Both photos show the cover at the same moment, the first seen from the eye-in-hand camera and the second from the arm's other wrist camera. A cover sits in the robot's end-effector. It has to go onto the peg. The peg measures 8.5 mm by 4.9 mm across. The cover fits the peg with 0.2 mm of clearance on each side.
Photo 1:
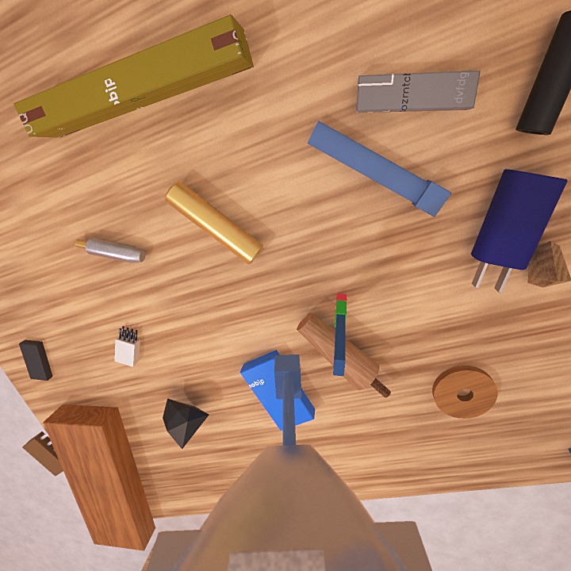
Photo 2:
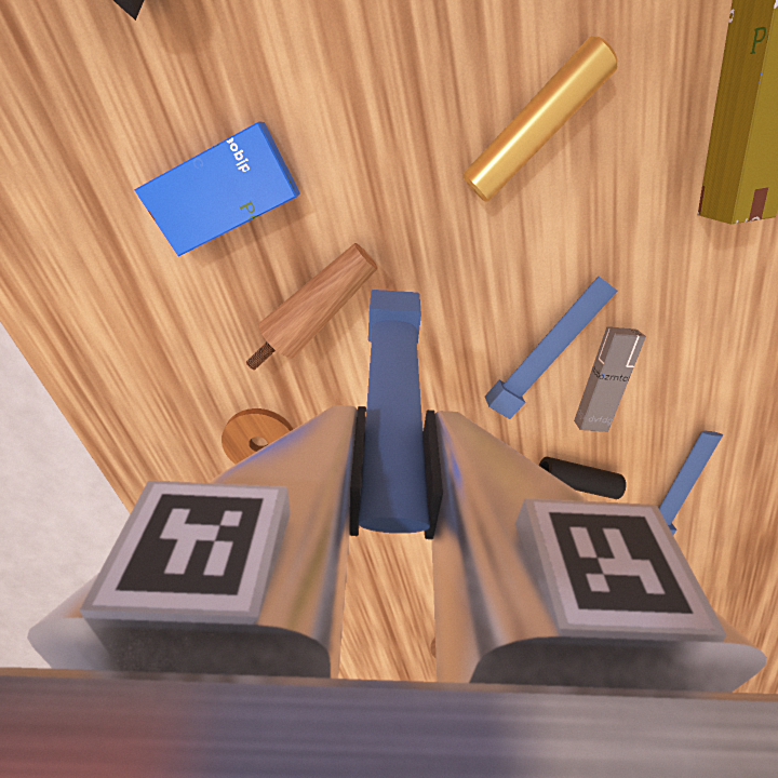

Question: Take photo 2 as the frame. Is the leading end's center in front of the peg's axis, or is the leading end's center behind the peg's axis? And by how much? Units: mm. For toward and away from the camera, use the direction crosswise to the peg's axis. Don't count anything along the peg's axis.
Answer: in front, 23.0 mm
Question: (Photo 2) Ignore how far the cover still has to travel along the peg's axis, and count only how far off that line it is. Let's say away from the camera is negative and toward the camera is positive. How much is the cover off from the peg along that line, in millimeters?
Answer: +23.0 mm
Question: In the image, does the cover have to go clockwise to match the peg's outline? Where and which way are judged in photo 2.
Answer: Yes.
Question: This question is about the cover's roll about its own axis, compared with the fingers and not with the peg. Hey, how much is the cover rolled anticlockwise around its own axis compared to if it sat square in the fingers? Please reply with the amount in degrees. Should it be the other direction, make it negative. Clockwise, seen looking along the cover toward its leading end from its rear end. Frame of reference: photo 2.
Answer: 0
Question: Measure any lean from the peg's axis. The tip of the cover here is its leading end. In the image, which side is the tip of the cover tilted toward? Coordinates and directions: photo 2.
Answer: Right
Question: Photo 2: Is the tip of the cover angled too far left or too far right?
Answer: Too far right
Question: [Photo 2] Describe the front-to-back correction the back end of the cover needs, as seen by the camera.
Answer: Leaning toward the camera
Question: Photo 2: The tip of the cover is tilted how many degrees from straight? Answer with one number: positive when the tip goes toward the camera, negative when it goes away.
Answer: +9°
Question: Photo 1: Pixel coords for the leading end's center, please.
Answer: (287, 367)
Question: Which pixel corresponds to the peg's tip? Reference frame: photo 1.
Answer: (339, 368)
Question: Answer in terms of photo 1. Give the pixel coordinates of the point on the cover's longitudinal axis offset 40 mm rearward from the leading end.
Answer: (289, 437)
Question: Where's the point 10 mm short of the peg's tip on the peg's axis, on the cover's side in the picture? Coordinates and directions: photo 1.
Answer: (338, 381)
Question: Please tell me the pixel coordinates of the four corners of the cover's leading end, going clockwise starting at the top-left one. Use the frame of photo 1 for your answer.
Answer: (274, 355), (299, 353), (300, 380), (276, 381)
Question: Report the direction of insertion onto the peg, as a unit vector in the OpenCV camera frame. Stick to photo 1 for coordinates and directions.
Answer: [0.16, -0.37, 0.92]
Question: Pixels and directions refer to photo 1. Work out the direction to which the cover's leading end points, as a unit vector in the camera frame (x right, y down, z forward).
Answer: [-0.01, -0.39, 0.92]
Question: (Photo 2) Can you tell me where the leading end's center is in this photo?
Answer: (394, 306)
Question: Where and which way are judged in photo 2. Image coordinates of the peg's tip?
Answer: (390, 372)
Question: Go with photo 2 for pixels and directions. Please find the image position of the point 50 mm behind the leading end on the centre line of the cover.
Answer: (394, 415)
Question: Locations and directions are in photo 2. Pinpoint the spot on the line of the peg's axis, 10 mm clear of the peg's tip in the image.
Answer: (391, 387)
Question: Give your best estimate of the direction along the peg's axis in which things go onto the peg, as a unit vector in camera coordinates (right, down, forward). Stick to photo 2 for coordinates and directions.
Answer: [-0.03, -0.49, 0.87]
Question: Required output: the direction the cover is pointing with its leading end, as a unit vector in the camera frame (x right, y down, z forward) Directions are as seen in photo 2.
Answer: [0.01, -0.62, 0.78]
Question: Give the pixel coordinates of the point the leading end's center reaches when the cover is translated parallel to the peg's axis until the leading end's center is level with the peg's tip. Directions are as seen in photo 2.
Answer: (394, 305)
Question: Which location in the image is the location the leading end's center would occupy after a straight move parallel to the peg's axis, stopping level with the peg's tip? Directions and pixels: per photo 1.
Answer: (288, 366)
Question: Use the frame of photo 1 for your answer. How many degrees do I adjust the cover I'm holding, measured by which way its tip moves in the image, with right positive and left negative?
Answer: 10°
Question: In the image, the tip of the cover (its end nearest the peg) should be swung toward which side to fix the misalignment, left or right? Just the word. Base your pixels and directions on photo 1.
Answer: right
